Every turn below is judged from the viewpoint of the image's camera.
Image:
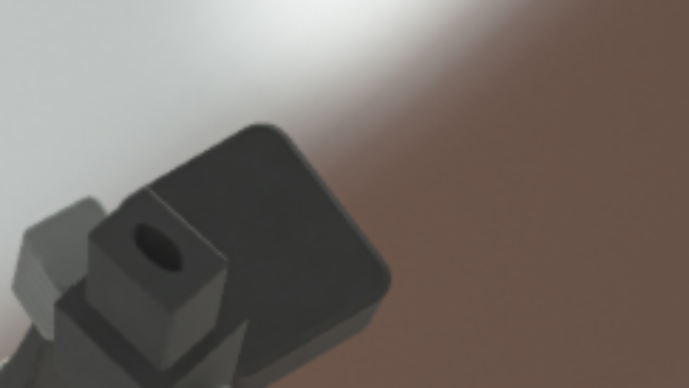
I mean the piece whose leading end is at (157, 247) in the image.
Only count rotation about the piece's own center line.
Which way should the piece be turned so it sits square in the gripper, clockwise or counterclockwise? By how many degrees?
11° clockwise
